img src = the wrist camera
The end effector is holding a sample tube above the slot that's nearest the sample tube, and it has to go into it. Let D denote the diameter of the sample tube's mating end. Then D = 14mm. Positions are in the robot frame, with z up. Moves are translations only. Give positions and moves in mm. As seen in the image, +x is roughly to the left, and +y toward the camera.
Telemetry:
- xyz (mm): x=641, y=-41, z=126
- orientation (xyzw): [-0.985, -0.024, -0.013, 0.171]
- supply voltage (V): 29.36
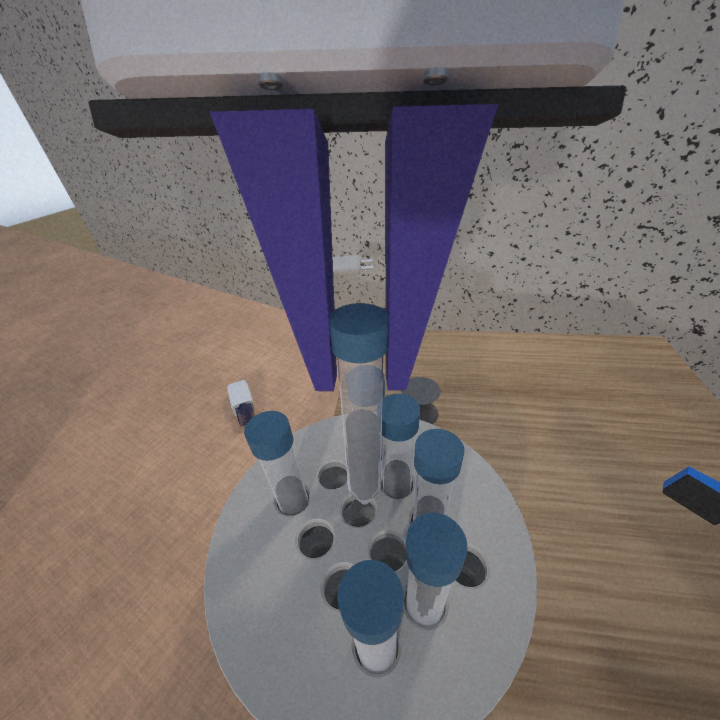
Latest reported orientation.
[-0.985, -0.024, -0.013, 0.171]
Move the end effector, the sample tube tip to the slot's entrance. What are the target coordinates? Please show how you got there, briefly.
Now at x=641, y=-41, z=126
Move by x=3, y=1, z=-6
x: 641 + 3 = 644
y: -41 + 1 = -40
z: 126 - 6 = 120
Answer: x=644, y=-40, z=120
